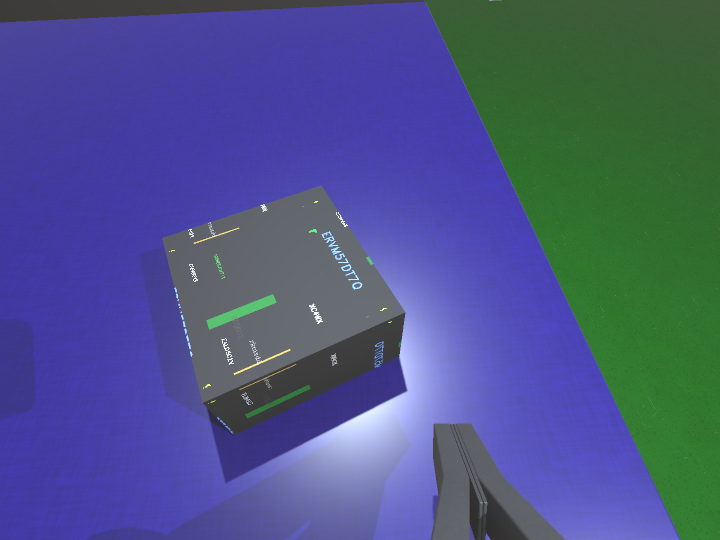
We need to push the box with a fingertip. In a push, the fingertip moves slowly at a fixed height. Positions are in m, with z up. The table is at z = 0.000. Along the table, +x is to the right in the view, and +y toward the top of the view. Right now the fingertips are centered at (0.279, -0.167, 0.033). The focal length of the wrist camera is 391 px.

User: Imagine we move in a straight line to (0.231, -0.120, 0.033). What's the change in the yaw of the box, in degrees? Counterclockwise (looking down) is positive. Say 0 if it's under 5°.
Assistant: 0

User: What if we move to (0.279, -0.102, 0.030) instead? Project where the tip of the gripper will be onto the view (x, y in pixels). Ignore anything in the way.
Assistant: (430, 295)

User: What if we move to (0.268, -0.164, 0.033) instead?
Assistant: (421, 430)
